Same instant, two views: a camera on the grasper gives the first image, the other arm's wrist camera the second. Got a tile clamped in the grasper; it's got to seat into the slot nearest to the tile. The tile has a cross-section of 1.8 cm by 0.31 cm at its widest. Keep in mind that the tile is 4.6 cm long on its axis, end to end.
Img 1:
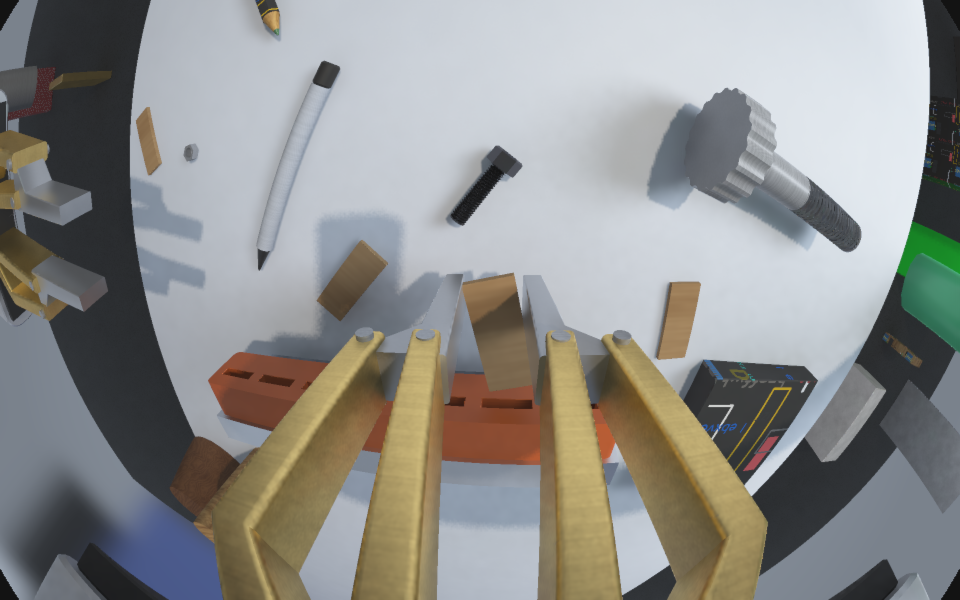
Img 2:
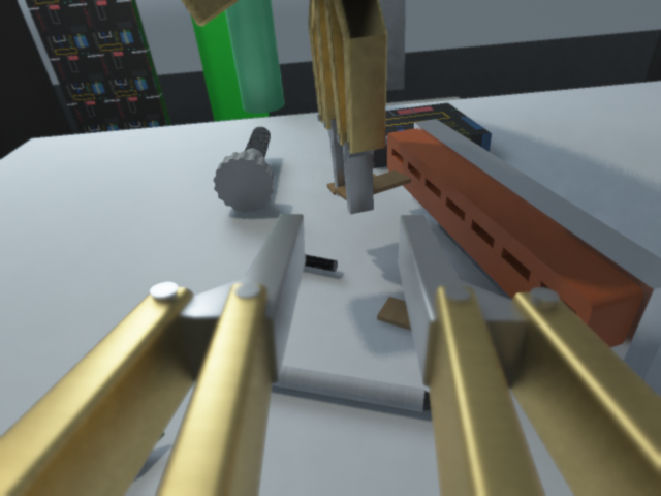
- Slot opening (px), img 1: x=506, y=403
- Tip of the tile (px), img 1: x=511, y=386
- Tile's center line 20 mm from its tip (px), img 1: x=502, y=344
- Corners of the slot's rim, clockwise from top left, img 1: x=482, y=398, x=531, y=399, x=532, y=408, x=481, y=407
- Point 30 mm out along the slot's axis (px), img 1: x=509, y=341
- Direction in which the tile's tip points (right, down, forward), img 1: [0.22, 0.89, 0.40]
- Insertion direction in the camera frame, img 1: [0.01, 0.91, 0.43]
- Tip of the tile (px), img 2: x=402, y=176
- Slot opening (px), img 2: x=413, y=171
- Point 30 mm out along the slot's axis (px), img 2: x=370, y=179
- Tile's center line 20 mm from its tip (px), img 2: x=377, y=184
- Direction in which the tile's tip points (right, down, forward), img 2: [0.88, -0.32, 0.35]
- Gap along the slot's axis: 6.9 mm
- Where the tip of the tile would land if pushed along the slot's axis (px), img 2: x=412, y=174
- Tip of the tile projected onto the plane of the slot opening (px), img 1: x=511, y=398
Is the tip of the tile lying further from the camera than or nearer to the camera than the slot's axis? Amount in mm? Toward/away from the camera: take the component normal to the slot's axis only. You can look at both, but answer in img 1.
2.9 mm further
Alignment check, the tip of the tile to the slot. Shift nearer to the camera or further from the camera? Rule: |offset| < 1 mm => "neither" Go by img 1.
Nearer
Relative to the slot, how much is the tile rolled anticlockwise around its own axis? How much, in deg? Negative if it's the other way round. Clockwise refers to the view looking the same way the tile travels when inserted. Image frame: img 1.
2
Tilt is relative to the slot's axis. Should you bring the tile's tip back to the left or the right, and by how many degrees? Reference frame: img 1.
The left, 12°
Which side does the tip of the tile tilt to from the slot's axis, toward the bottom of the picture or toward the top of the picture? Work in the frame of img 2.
Up
